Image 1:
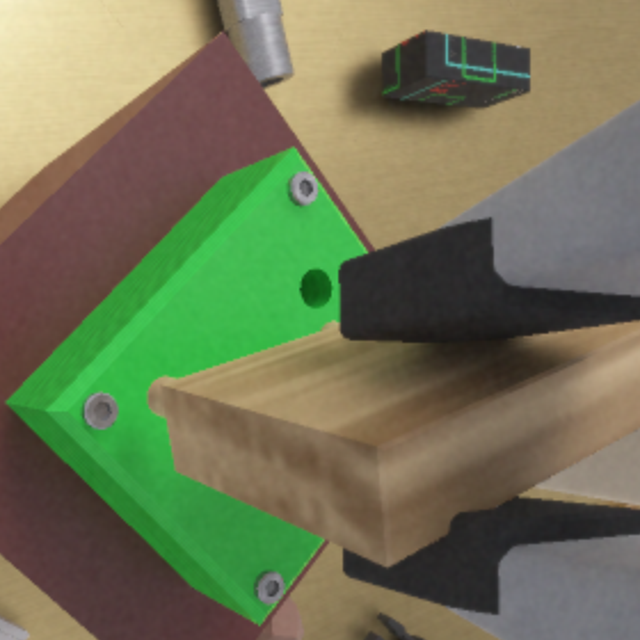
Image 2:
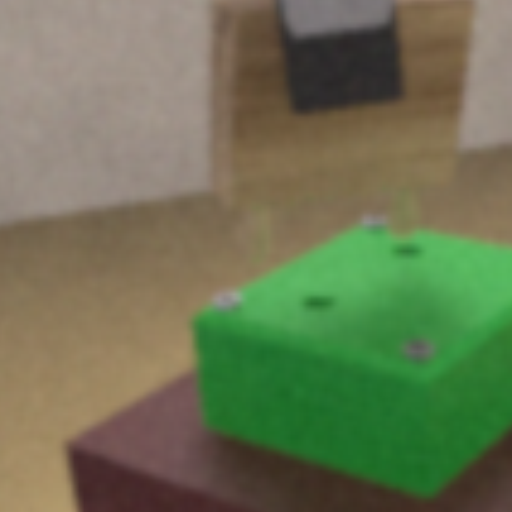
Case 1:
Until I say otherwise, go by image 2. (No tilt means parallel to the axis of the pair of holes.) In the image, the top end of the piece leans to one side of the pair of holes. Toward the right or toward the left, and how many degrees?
Toward the right, 6°
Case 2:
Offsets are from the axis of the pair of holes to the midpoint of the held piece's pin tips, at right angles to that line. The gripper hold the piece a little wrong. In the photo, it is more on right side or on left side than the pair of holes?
Left side
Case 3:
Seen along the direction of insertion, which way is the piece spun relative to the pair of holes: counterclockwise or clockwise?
It's spun clockwise.
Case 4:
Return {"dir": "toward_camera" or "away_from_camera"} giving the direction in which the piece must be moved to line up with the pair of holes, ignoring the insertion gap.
{"dir": "away_from_camera"}
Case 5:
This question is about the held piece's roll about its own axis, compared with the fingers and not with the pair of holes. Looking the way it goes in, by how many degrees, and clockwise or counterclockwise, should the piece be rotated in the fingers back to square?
It should be rotated 18° clockwise back to square.
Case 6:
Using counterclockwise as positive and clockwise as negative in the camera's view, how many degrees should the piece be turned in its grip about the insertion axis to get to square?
-18°
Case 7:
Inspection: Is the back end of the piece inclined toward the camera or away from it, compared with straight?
The back end is inclined 6° toward the camera.
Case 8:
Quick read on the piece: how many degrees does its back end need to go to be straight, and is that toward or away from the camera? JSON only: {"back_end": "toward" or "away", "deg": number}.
{"back_end": "away", "deg": 6}
